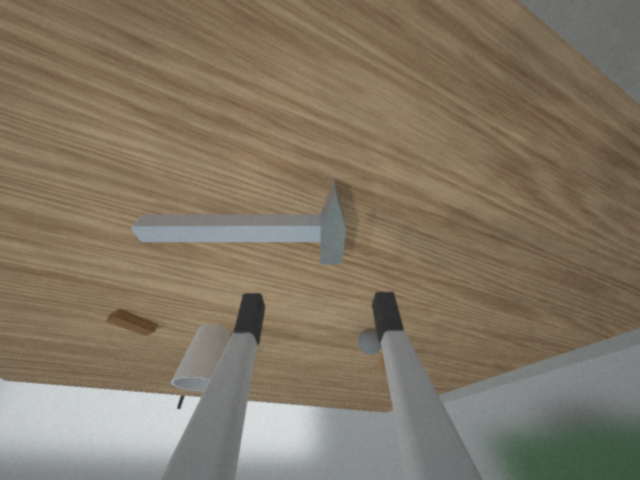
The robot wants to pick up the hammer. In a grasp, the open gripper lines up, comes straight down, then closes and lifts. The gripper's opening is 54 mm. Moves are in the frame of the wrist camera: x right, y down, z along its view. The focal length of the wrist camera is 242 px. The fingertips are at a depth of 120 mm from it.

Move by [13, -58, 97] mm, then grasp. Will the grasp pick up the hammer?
Yes.

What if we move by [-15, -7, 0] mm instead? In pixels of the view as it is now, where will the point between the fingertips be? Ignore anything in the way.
[288, 285]

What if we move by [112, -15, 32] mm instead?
[497, 262]
